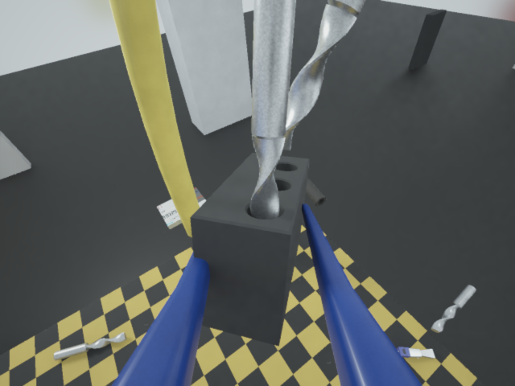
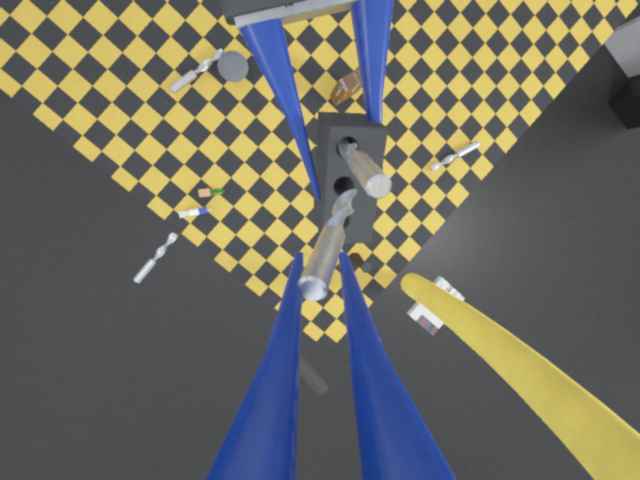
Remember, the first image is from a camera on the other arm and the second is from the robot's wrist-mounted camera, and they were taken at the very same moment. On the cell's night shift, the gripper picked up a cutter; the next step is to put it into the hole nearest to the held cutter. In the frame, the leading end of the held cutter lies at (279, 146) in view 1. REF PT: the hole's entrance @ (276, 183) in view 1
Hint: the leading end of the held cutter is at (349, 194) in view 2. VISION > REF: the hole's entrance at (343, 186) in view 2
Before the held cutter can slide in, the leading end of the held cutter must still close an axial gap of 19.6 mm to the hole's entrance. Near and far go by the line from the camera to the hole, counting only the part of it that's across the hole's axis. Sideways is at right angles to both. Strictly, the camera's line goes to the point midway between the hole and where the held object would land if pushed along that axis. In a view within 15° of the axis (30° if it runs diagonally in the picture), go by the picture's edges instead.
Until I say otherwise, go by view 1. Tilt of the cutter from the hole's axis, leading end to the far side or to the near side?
far side
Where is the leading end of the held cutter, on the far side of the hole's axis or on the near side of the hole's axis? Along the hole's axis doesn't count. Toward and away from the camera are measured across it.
near side
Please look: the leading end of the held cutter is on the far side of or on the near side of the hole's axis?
near side
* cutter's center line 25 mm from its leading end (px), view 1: (304, 92)
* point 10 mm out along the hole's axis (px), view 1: (278, 164)
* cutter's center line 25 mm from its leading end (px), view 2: (342, 210)
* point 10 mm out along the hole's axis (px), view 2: (346, 191)
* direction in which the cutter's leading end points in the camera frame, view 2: [0.22, -0.49, 0.84]
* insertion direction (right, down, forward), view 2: [-0.13, -0.49, 0.86]
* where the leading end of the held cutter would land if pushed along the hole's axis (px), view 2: (343, 184)
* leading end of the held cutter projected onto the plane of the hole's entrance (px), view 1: (276, 185)
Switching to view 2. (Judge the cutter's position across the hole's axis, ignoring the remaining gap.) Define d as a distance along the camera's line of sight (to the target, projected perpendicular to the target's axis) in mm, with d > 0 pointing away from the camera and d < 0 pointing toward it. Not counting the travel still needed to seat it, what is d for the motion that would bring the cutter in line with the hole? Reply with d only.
1.8
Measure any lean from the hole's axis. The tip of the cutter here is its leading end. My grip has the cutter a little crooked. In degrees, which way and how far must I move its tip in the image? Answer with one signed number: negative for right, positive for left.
18°
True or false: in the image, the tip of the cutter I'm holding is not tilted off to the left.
True
